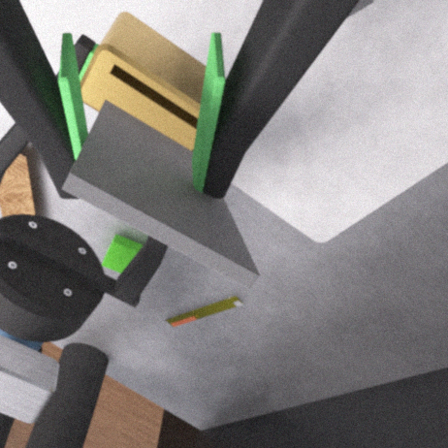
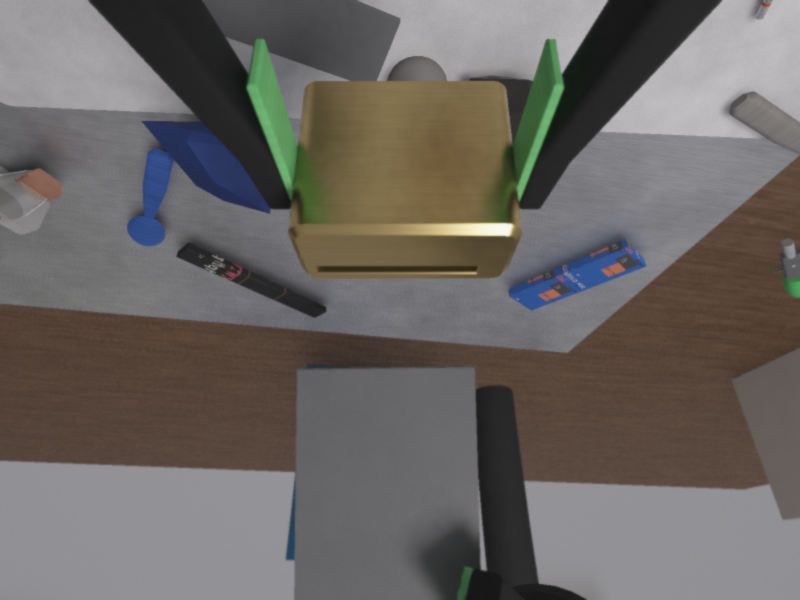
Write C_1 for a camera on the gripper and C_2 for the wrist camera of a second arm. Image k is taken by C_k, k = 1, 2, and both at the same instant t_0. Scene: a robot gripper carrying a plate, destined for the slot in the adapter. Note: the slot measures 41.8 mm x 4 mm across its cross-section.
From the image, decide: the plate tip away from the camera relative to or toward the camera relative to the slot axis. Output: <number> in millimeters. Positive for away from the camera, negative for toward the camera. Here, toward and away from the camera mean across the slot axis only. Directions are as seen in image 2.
-0.8

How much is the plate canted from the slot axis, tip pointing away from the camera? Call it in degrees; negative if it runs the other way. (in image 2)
-17.0

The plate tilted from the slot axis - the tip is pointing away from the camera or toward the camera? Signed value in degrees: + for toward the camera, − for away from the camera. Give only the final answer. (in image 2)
17.0

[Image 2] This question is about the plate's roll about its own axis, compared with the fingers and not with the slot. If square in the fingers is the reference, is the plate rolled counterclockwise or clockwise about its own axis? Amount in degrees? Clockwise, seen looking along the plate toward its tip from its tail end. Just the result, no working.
Clockwise, 30.0 degrees

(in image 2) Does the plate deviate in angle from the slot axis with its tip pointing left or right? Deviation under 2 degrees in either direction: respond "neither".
neither
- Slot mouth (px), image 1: (158, 99)
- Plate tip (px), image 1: (154, 134)
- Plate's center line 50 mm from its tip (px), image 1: (158, 173)
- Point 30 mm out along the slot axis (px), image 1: (148, 133)
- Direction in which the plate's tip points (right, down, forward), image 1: [-0.01, -0.48, 0.87]
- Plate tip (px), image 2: (386, 367)
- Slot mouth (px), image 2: (396, 270)
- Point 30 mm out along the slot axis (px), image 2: (395, 383)
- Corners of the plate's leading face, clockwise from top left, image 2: (297, 368), (300, 368), (472, 366), (474, 366)
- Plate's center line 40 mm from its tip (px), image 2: (387, 545)
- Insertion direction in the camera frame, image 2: [0.00, -0.91, 0.41]
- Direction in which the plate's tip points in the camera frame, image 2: [-0.01, -0.99, 0.12]
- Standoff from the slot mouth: 26.3 mm
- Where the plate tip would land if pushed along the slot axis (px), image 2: (387, 268)
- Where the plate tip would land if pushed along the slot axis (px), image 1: (162, 104)

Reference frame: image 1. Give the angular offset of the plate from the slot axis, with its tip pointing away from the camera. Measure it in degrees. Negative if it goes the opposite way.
16.5

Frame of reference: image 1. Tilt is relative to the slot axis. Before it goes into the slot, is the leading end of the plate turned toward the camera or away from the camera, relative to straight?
away
